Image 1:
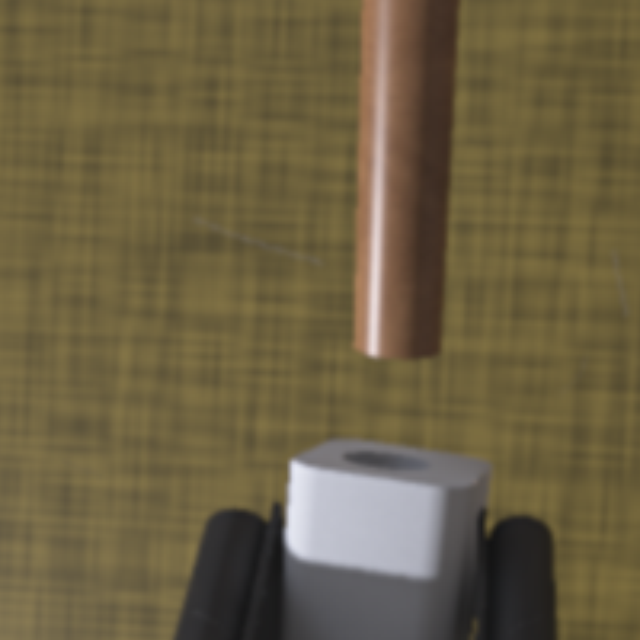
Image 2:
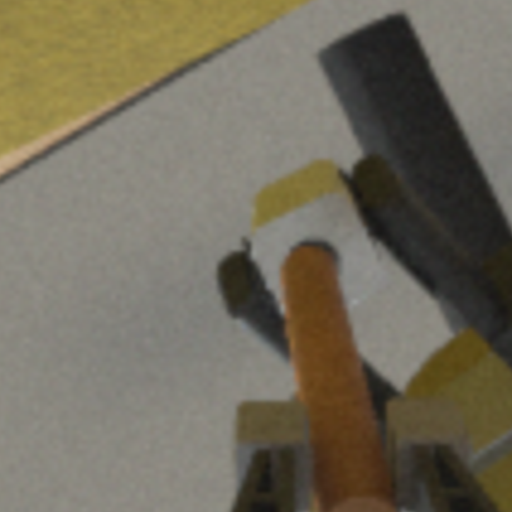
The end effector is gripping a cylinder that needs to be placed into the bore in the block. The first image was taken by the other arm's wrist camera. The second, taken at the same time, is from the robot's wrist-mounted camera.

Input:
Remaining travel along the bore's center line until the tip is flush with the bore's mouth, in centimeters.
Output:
1.3 cm
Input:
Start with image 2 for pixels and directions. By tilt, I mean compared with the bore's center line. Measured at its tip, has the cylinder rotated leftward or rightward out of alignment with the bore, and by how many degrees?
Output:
Leftward, 3°
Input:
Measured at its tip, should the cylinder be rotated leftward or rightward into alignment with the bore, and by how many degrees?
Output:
Rightward, 3°
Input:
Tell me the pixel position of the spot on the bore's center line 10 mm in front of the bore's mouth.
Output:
(315, 279)
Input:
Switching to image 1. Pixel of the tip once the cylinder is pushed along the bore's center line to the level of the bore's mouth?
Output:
(388, 457)
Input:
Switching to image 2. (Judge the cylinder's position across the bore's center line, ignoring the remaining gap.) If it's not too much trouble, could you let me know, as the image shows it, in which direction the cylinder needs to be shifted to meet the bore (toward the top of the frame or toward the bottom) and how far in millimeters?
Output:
Toward the bottom of the frame, 2 mm
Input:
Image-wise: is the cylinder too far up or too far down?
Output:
Too far up
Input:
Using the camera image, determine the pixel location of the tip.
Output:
(308, 273)
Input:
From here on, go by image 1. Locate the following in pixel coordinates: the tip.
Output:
(398, 348)
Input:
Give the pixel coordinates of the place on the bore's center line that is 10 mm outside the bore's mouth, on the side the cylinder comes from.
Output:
(394, 374)
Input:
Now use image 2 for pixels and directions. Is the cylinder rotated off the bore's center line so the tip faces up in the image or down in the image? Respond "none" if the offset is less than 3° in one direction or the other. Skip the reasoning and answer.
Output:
Up
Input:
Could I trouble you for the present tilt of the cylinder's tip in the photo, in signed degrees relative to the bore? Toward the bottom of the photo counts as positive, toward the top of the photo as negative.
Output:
-8°
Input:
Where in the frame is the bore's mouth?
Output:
(313, 265)
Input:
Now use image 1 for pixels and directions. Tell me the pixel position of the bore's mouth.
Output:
(386, 460)
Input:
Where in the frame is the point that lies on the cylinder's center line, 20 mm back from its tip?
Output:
(405, 167)
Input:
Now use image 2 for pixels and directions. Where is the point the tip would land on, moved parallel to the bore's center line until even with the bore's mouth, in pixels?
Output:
(306, 255)
